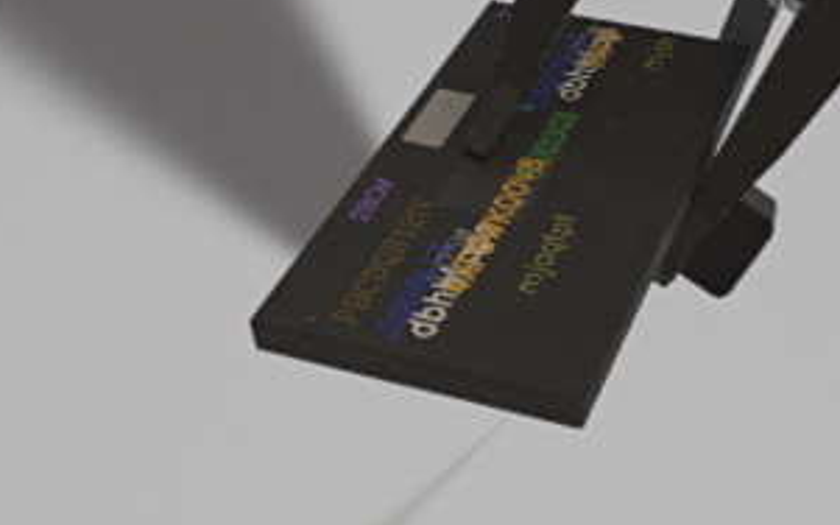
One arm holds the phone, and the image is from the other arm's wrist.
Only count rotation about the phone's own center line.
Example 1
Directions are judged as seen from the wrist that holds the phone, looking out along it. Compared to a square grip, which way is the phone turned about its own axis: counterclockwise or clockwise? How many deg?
Clockwise, 25.0°
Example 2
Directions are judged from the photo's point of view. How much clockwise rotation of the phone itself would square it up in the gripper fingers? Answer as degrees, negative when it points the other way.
25.0
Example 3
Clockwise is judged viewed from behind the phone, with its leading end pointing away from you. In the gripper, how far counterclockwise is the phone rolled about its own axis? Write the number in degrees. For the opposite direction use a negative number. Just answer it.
-25.0
